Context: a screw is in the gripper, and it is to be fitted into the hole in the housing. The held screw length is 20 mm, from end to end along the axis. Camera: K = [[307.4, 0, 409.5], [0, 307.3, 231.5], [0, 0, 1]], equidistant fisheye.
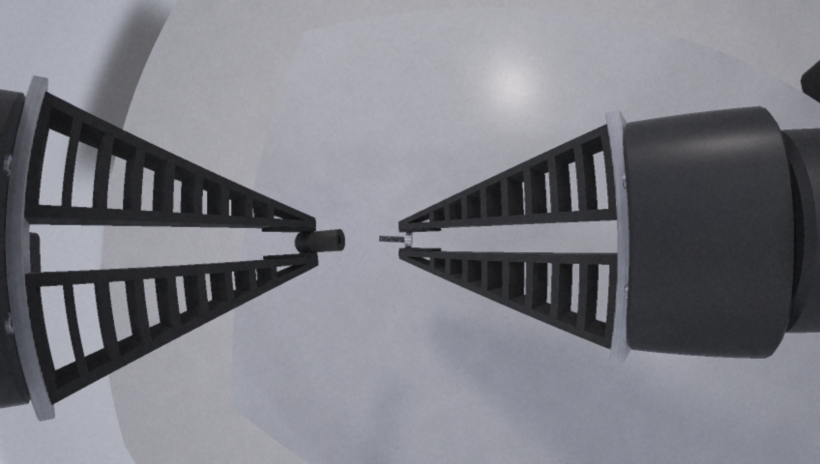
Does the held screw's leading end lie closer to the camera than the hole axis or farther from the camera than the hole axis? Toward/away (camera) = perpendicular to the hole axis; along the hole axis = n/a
Farther

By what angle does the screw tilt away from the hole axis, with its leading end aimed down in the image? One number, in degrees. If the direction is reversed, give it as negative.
-7

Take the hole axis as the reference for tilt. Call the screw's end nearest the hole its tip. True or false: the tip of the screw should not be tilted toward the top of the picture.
True

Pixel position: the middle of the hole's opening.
[340, 239]

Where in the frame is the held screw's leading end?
[379, 238]

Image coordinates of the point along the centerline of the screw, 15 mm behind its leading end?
[403, 239]

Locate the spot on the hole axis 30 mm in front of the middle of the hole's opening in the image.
[403, 235]

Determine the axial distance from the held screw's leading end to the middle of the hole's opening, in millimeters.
3.0 mm

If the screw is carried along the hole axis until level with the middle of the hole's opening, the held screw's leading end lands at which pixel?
[374, 238]

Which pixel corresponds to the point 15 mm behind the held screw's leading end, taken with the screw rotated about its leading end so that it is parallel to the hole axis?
[403, 236]

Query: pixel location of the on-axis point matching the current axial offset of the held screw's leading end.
[346, 239]
